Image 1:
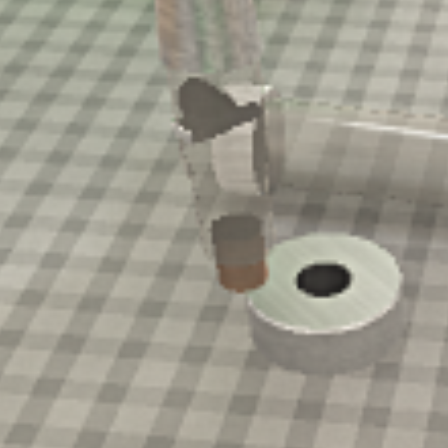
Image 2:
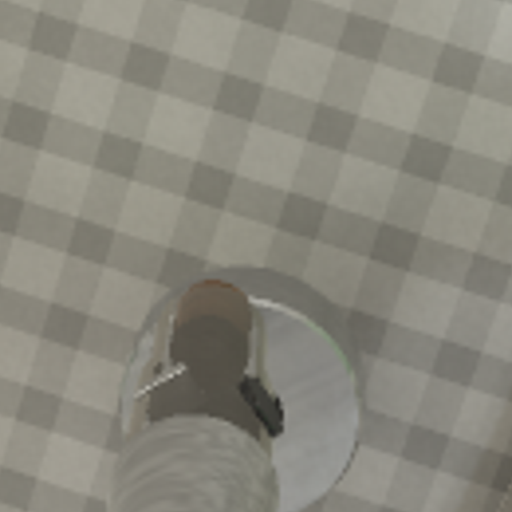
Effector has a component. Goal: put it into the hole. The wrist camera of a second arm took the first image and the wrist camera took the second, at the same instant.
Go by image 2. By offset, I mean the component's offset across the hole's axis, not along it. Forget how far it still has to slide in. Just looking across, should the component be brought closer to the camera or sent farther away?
farther away
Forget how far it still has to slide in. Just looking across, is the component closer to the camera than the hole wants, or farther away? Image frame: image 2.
closer
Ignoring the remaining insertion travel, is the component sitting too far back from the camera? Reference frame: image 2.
No.
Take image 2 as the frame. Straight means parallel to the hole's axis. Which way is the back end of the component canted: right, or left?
It's canted right.
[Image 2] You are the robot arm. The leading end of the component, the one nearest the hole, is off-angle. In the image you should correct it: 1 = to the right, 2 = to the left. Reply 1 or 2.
1
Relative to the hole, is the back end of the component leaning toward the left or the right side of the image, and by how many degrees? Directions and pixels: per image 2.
Toward the right side, 3 degrees
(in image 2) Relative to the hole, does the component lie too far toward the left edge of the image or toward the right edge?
It lies too far toward the left edge.
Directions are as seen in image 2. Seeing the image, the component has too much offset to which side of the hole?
The left
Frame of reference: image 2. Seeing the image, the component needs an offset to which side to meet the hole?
The right
